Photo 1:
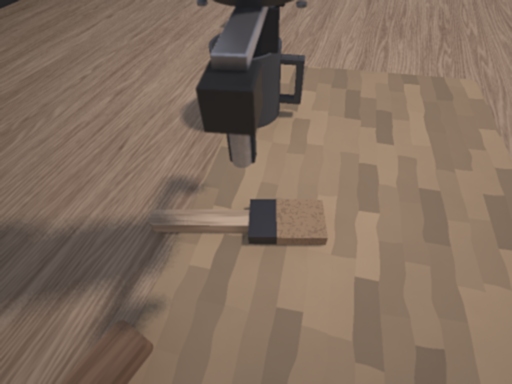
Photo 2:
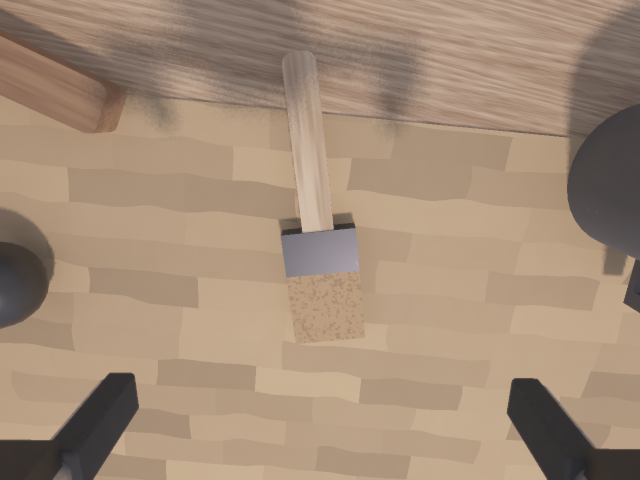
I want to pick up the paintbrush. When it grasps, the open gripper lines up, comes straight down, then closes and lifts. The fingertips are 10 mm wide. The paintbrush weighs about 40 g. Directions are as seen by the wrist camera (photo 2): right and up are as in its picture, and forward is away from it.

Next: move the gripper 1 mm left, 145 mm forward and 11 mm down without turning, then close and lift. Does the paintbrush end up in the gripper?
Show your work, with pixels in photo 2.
Open fingertips: (235, 325) and (402, 327)
Their height above the table: 5 mm
Way in: clear.
The fingers overlap it by 7 mm from their tips.
Width at the pads: 43 mm
Once gripped, the pads press on it head-on.
Weight: about 40 g
Center of mass: (318, 233), 63 mm horizontally from the middle of where it's gripped
The pads can hold that.
Answer: Yes.

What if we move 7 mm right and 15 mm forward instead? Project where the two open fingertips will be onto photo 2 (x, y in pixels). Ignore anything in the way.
(179, 374) and (509, 378)

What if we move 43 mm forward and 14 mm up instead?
(185, 315) and (458, 318)

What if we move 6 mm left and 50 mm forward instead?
(177, 346) and (439, 350)

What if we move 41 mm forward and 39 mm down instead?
(184, 453) and (459, 457)

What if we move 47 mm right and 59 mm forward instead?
(307, 340) and (555, 344)
